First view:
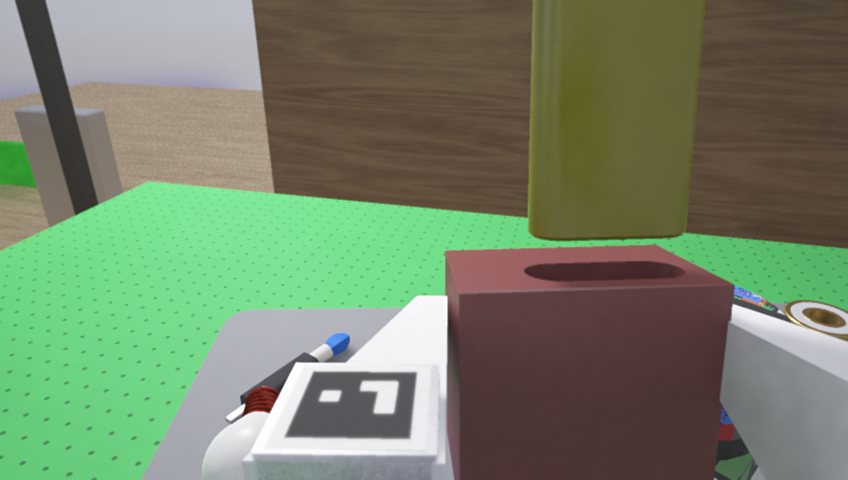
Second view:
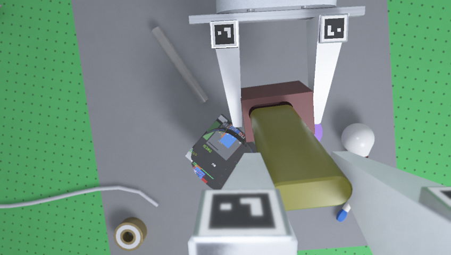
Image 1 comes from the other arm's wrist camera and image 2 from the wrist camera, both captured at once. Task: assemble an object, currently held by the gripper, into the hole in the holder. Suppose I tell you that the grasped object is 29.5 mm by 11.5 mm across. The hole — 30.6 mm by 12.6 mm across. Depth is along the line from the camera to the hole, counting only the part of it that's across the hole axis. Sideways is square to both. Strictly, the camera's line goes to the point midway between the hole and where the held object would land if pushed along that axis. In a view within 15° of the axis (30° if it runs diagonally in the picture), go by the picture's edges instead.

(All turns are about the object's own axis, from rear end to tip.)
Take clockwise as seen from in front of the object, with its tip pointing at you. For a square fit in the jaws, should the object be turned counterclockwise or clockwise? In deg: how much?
counterclockwise, 6.1 deg
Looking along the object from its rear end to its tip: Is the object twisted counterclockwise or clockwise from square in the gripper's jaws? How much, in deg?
counterclockwise, 6.1 deg
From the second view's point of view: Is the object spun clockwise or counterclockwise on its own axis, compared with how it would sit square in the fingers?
counterclockwise
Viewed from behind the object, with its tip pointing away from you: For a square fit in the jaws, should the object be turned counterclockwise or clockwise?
clockwise
